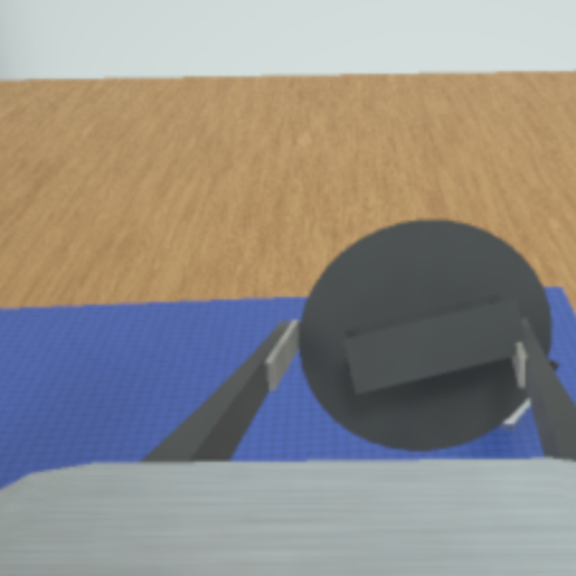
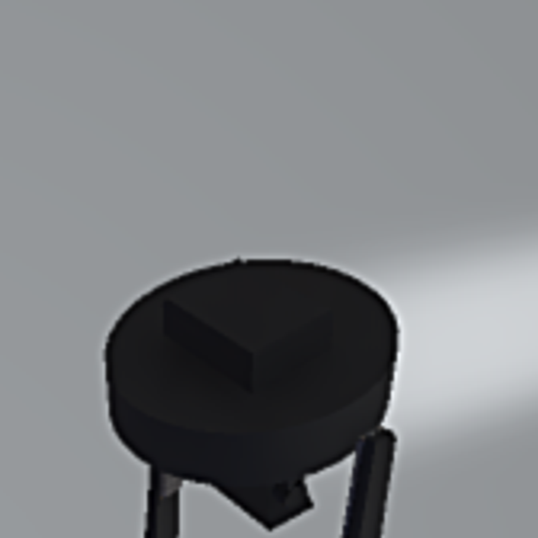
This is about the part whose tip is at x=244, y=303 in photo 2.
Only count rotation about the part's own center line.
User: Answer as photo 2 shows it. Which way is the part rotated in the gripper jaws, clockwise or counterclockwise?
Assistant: clockwise
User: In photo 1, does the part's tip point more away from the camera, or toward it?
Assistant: away
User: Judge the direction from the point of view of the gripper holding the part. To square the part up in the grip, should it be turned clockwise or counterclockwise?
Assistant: clockwise
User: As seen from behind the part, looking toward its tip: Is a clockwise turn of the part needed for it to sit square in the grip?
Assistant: yes
